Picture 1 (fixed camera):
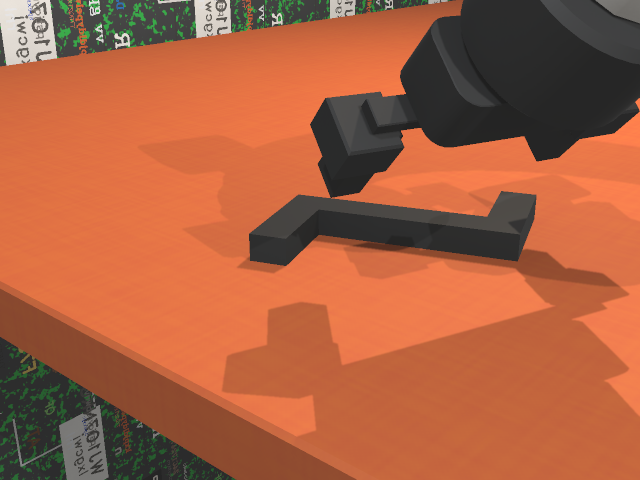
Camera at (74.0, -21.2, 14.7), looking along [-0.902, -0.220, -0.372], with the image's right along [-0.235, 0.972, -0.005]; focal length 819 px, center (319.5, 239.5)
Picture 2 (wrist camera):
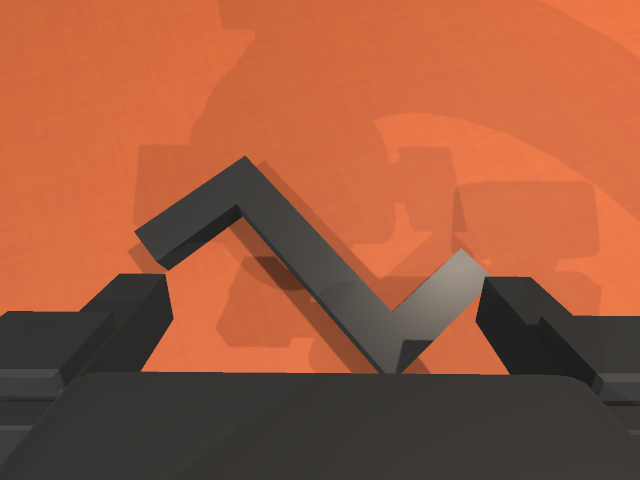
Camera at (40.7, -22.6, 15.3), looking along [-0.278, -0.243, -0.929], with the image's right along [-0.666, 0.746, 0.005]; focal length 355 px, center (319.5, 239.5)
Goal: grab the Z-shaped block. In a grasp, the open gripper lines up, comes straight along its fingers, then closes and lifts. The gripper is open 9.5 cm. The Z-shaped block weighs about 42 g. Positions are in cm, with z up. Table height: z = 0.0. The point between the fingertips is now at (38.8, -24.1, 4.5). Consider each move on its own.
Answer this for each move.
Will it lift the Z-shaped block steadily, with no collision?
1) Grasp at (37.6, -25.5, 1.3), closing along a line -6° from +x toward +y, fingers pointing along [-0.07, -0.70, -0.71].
Yes.
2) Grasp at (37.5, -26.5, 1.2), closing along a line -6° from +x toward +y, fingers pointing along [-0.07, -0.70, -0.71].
Yes.
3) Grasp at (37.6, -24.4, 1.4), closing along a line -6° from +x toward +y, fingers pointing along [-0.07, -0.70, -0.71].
Yes.
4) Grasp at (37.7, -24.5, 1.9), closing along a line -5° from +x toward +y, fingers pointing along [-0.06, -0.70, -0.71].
No.
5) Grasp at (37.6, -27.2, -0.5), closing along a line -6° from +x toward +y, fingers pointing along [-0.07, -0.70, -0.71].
No.
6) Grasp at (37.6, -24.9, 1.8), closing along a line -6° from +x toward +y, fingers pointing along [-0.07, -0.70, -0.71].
Yes.
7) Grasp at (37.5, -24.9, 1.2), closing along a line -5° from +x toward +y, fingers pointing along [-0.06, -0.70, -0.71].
Yes.
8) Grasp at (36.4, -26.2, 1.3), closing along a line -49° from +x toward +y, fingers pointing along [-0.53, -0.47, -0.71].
No.
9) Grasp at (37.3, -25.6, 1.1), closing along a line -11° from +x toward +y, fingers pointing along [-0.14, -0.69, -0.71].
Yes.
